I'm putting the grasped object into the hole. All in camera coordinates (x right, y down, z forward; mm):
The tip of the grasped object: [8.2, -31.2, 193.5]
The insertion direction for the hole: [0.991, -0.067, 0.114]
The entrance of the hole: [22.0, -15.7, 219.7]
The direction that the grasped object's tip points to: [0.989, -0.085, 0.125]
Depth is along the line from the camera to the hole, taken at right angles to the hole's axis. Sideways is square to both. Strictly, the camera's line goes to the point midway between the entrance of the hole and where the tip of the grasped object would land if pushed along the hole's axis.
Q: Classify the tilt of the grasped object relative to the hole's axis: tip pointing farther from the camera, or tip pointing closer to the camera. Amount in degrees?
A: farther, 1°

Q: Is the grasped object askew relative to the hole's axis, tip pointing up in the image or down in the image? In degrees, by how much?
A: up, 1°

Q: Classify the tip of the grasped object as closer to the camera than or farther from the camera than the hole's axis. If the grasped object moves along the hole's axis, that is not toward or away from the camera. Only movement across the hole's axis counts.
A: closer

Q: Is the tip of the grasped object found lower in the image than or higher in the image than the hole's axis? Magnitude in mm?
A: higher, 19 mm
